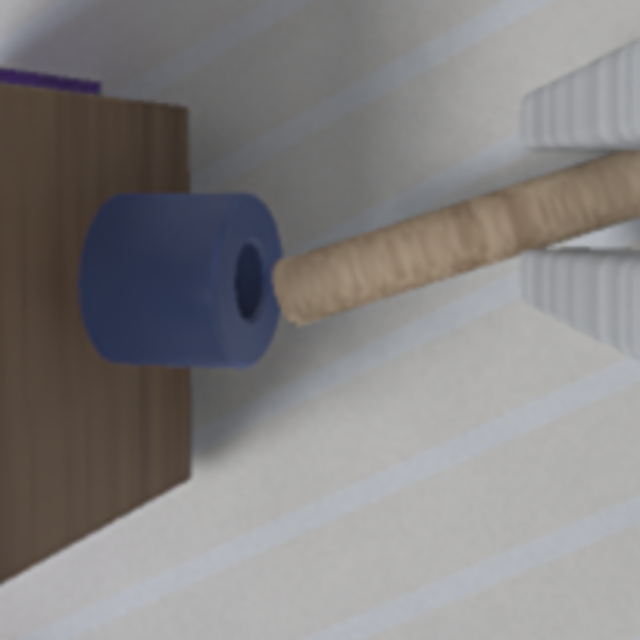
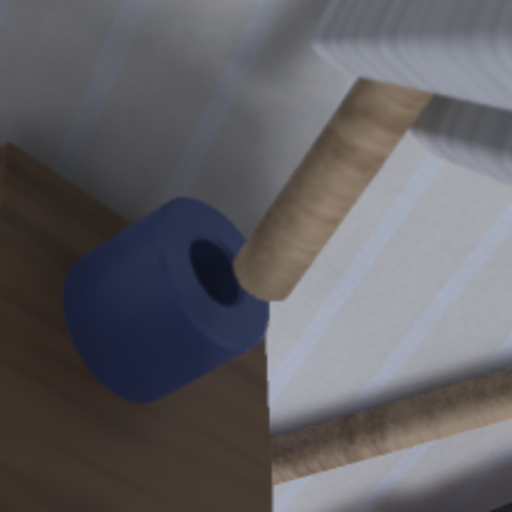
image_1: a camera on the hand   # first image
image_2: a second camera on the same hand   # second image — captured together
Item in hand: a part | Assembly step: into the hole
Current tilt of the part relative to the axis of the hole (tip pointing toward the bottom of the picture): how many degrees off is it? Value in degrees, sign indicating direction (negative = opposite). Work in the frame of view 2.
21

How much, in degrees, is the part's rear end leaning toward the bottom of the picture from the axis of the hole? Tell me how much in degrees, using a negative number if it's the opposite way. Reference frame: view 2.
-21

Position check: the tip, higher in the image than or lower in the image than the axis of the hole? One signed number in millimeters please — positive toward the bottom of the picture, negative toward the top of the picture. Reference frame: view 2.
2.5

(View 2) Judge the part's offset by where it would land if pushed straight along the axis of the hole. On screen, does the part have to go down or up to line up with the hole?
Up

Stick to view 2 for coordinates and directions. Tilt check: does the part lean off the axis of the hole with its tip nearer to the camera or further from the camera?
Further

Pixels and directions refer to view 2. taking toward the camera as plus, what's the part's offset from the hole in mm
+1.5 mm

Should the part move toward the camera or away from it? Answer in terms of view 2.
away
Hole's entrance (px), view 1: [252, 280]
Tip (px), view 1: [282, 295]
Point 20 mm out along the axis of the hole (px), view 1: [496, 285]
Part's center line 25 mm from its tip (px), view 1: [591, 196]
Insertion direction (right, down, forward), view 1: [-0.96, 0.00, 0.28]
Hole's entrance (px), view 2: [217, 269]
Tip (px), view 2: [258, 281]
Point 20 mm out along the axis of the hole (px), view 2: [407, 157]
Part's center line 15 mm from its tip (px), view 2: [353, 145]
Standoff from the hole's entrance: 3.7 mm
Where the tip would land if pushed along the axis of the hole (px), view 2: [224, 301]
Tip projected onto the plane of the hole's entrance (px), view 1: [238, 294]

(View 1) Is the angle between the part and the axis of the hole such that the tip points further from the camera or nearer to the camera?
Nearer

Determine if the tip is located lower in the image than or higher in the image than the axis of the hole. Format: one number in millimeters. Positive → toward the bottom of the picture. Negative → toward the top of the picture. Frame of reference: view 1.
1.1

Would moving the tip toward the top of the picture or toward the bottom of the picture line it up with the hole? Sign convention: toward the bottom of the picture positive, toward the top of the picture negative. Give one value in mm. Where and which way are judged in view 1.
-1.1
